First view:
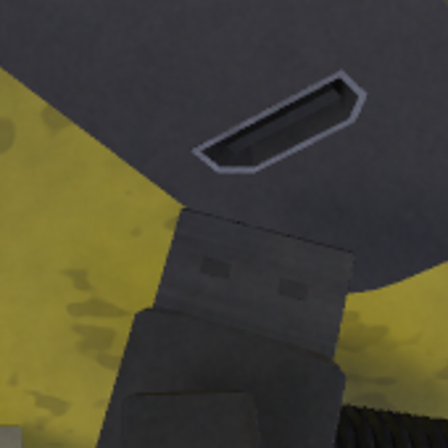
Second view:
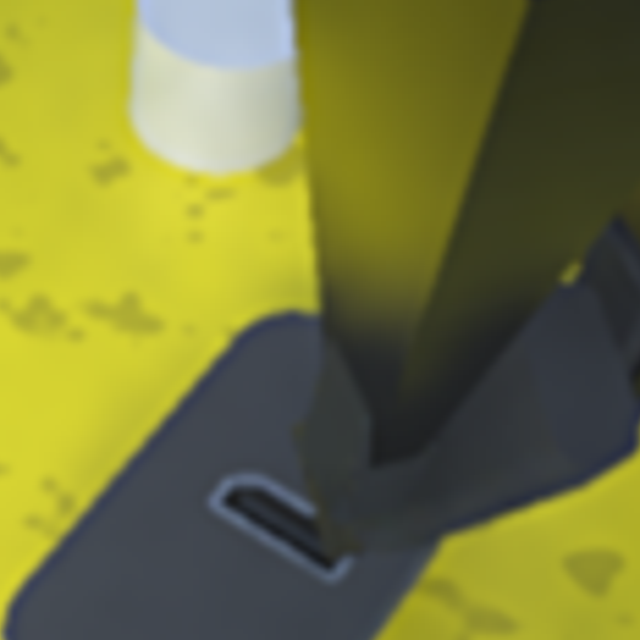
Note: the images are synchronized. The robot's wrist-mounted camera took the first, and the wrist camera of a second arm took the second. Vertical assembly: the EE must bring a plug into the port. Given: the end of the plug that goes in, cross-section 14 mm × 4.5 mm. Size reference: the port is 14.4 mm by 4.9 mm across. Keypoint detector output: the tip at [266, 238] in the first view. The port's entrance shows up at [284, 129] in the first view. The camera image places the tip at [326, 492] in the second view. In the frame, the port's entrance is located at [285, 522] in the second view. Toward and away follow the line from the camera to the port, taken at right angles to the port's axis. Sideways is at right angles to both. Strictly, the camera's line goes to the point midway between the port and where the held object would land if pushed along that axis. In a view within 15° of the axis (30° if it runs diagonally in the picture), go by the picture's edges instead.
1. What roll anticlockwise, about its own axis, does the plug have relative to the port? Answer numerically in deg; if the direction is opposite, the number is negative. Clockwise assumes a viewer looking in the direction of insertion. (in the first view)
-36
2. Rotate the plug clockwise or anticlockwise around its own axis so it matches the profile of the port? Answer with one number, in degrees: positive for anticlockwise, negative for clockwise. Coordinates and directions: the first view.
36
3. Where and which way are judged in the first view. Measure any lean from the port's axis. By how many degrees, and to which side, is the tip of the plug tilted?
21° to the right
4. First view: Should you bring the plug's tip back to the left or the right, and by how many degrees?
The left, 21°
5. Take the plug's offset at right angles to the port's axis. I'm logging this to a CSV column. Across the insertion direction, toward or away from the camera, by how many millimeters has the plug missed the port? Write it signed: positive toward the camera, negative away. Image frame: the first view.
-1.5
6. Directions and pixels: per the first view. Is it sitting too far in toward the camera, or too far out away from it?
Too far out away from it
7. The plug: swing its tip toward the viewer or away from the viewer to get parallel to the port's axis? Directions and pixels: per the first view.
away
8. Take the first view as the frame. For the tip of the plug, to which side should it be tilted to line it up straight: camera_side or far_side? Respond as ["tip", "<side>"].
["tip", "far_side"]
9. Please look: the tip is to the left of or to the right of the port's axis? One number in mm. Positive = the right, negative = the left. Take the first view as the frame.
-2.8
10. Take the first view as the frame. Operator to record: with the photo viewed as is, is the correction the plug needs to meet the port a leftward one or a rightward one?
Rightward
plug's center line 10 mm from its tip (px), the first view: [237, 358]
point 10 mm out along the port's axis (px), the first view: [300, 225]
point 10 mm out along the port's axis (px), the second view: [300, 474]
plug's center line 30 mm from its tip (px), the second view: [522, 400]
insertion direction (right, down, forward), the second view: [0.02, 0.50, 0.87]
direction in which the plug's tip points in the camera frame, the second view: [-0.33, 0.24, 0.91]
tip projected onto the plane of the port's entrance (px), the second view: [310, 539]
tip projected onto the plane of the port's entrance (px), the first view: [253, 144]
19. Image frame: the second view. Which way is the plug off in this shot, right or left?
It's off to the right.
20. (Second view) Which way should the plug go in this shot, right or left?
It should go left.
